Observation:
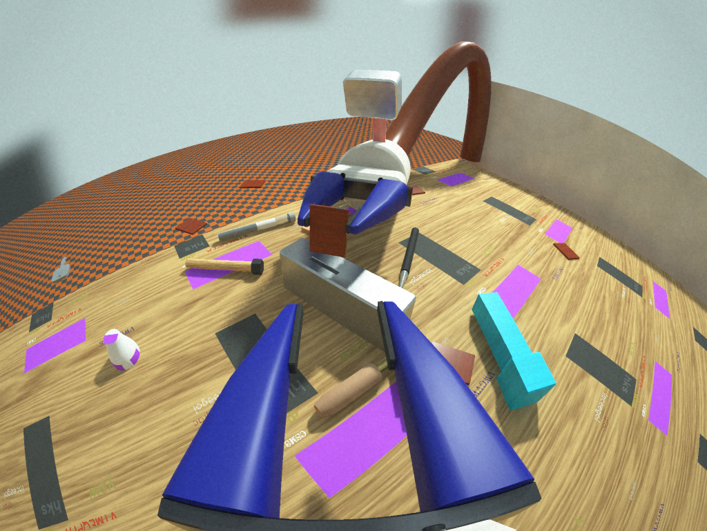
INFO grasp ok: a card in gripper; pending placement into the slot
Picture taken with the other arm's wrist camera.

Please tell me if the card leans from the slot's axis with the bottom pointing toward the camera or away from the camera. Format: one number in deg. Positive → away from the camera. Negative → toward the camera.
-8
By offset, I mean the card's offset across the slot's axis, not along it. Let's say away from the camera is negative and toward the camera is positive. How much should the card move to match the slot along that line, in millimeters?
-1.8 mm
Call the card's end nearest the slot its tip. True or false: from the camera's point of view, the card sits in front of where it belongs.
True
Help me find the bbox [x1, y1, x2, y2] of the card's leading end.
[309, 250, 345, 257]
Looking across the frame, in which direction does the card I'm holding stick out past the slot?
To the right.
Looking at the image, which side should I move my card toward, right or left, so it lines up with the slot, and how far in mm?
Left, 2.6 mm
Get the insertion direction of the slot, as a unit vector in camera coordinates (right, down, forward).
[-0.05, 0.78, 0.62]
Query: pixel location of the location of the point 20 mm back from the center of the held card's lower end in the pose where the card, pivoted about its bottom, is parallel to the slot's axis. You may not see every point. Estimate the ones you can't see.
(327, 227)
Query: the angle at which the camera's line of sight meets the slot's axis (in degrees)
51°
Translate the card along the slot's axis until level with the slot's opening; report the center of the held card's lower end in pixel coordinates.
(327, 266)
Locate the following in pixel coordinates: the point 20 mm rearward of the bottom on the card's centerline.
(328, 225)
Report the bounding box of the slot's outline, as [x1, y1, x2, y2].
[308, 256, 339, 274]
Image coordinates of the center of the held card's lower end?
(327, 253)
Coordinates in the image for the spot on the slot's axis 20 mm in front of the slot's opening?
(323, 240)
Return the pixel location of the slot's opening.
(323, 265)
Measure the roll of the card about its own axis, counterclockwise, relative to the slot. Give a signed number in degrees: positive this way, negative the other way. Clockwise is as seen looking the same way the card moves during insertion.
+23
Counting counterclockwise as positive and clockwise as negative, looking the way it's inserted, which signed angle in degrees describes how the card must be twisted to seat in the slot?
-23°
